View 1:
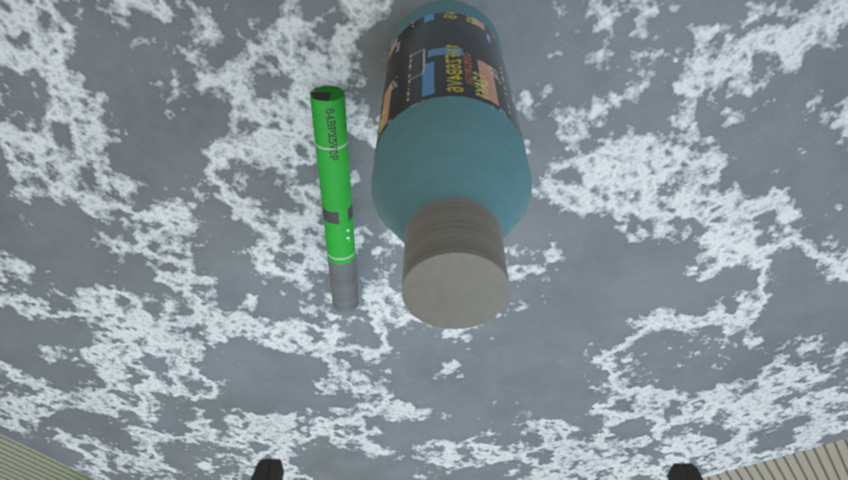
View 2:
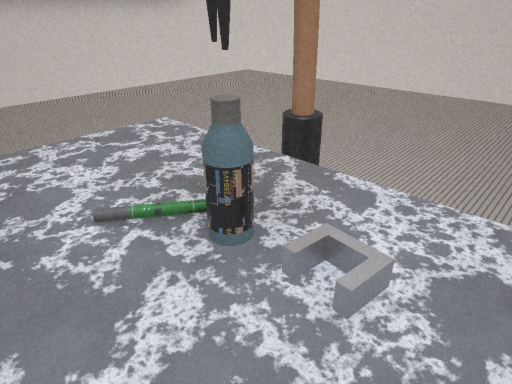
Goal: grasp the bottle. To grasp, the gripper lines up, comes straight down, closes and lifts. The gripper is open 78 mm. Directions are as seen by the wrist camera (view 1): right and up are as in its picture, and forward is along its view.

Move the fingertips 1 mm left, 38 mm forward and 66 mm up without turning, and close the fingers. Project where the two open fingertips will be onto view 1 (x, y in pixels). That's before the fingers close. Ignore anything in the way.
[314, 161] and [605, 163]

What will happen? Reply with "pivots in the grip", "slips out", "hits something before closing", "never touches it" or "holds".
never touches it

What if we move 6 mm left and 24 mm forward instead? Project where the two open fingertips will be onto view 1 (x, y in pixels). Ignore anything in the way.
[285, 425] and [603, 428]

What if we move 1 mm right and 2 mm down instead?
[288, 472] and [673, 476]
